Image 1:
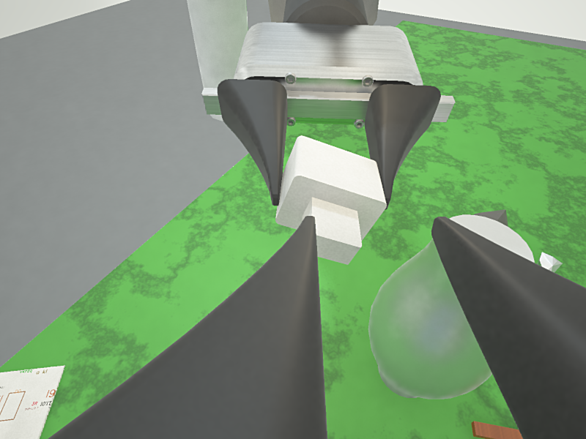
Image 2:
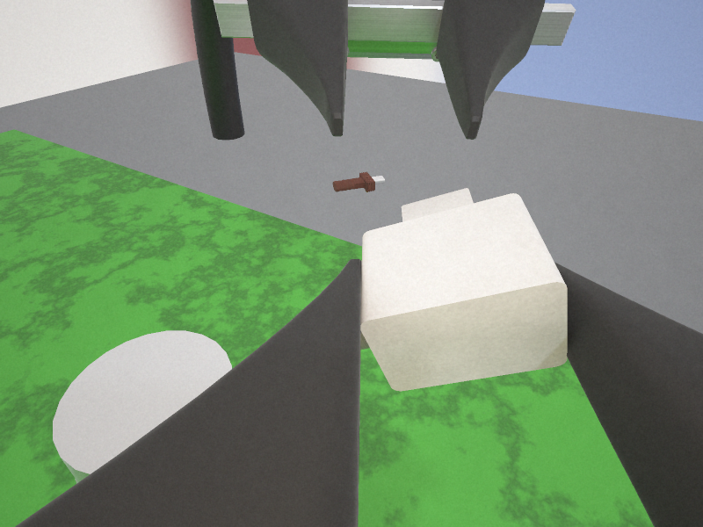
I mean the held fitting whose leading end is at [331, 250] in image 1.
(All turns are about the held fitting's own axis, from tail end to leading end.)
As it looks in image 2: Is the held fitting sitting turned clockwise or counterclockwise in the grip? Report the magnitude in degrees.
19° counterclockwise
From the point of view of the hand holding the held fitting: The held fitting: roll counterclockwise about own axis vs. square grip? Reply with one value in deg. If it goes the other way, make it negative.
19
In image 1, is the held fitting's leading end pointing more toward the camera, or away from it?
toward
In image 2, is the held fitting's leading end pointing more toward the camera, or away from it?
away
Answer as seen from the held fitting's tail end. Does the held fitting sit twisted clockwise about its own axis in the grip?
no
